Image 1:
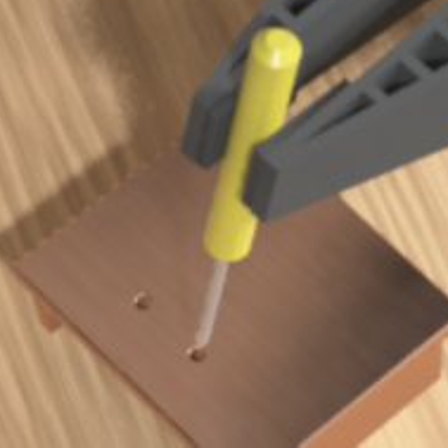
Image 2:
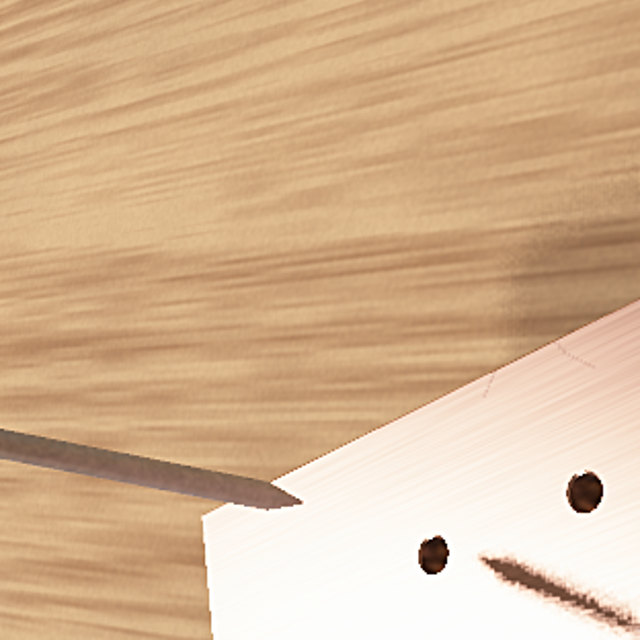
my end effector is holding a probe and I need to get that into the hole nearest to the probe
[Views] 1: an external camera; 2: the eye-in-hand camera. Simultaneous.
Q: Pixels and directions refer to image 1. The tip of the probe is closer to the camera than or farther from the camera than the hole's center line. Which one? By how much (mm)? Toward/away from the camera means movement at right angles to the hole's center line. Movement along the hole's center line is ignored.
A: 3.9 mm closer
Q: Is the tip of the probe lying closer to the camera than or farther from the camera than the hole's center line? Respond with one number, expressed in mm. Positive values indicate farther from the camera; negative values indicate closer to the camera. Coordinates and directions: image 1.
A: -3.9
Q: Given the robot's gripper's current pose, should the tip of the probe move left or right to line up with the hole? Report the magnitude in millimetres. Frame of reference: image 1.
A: 0.5 mm left
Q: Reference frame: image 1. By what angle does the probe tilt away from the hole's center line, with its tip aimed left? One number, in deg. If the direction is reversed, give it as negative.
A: +9
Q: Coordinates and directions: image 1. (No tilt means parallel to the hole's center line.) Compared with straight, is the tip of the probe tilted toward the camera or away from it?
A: The tip is tilted 2° toward the camera.
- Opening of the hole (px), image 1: (197, 354)
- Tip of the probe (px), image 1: (199, 348)
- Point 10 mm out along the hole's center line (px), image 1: (195, 322)
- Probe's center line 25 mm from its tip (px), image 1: (221, 261)
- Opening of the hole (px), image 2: (433, 554)
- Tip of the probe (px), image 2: (301, 502)
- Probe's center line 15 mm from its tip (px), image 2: (126, 468)
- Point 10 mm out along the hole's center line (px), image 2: (321, 508)
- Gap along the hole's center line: 8.5 mm
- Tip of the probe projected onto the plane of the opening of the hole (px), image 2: (394, 540)
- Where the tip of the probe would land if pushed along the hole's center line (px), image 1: (200, 375)
